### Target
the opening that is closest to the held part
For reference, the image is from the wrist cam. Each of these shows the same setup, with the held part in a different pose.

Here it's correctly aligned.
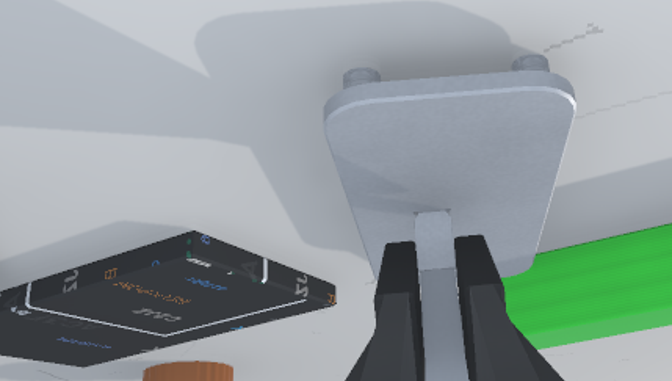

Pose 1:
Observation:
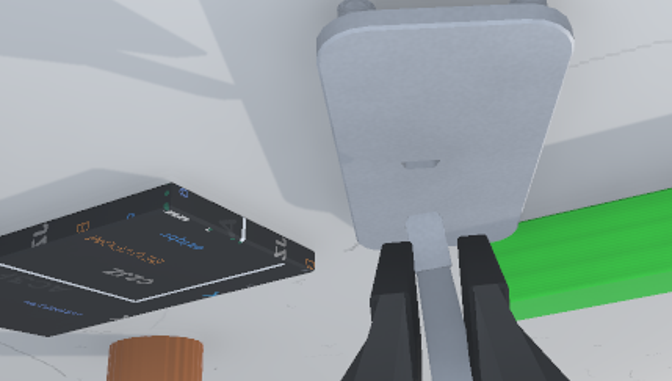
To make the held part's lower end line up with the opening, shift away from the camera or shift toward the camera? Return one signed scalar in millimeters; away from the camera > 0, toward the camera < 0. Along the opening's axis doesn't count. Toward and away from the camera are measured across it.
-6

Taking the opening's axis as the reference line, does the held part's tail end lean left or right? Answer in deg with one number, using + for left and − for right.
-6

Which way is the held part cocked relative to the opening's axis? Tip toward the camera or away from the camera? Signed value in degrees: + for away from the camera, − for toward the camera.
2
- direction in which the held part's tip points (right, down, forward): [-0.20, -0.89, 0.42]
